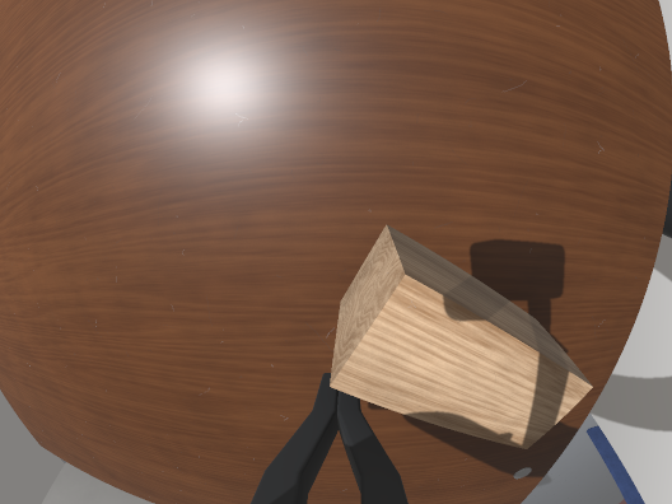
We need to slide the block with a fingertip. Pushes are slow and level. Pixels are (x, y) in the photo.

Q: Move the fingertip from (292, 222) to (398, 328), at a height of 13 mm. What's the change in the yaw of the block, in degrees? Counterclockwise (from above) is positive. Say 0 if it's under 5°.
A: 16
